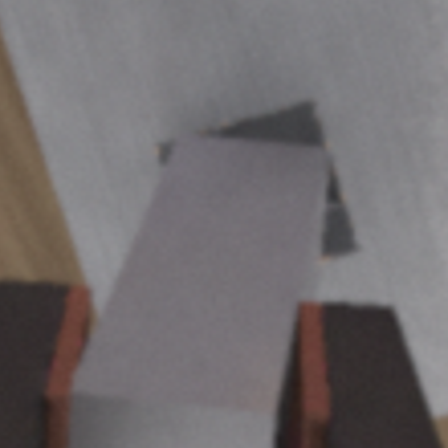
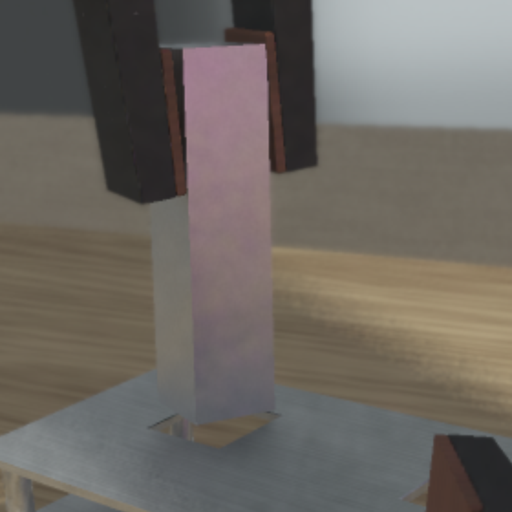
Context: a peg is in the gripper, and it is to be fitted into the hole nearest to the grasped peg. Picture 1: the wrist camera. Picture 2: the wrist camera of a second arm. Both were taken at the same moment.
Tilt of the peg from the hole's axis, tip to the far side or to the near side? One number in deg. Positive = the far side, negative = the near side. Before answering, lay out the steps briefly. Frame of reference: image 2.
If it were straight, the peg would be seen about 69° from end-on
It's seen about 72° from end-on
Its rear end leans 72 - 69 = 3° to the far side, so its tip points to the near side
So: -3

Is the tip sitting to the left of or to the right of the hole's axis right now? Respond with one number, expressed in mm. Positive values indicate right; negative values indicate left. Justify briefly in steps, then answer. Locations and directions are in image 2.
Tip at [215, 405], hole at [214, 421]
Gap along the axis ≈ 2.7 mm
Pushed straight in, it lands at [216, 419]
Its miss has a component of 2.2 px right
Scale that way ≈ 5.55 px/mm
Offset = 2.2 / 5.55 = 0.4 mm
So: +0.4

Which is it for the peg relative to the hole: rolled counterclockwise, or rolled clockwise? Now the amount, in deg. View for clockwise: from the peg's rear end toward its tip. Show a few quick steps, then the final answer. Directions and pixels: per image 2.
Across its tip, its midline runs from [176, 412] to [253, 398]
Matched to the hole, that would run from [186, 416] to [243, 394]
So it's rolled about 21° clockwise
So: 21° clockwise

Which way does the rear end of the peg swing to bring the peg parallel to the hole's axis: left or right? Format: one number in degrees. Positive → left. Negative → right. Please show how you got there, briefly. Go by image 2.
Tip at [215, 405]
50 mm back along its center line: [206, 128]
If it were straight, that would be at [193, 131]
The difference has a component of 13.7 px right
At about 5.82 px/mm, that's 13.7 / 5.82 = 2.4 mm
Its rear end leans asin(2.4 / 50) = 3° that way, so its tip points left
So: +3

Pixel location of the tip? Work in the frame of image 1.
[249, 211]

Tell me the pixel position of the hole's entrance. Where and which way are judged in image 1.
[258, 198]

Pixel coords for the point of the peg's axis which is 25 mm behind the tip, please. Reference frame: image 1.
[222, 301]

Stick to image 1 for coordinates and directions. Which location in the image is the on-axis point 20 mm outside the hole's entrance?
[252, 262]

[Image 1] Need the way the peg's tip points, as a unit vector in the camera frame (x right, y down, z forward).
[0.10, -0.24, 0.97]

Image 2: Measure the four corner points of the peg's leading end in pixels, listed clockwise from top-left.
[158, 401], [233, 387], [275, 409], [196, 425]

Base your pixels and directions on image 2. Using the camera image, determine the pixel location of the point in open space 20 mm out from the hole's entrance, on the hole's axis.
[206, 315]

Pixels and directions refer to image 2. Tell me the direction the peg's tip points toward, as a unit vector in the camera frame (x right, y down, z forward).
[0.03, 0.98, 0.19]

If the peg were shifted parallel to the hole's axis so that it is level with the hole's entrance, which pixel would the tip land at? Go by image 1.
[250, 203]
